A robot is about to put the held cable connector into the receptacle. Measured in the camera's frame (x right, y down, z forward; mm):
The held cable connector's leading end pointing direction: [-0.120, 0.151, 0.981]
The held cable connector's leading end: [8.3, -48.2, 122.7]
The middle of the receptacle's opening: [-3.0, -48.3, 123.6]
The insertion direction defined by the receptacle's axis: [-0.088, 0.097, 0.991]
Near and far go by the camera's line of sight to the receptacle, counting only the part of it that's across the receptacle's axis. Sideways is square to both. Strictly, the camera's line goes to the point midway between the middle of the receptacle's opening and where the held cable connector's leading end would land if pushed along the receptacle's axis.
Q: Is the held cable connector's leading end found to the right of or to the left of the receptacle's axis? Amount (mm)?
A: right, 10.9 mm
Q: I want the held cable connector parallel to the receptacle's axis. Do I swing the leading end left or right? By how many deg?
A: right, 1 degree
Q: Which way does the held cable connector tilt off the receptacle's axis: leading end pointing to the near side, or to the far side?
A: near side
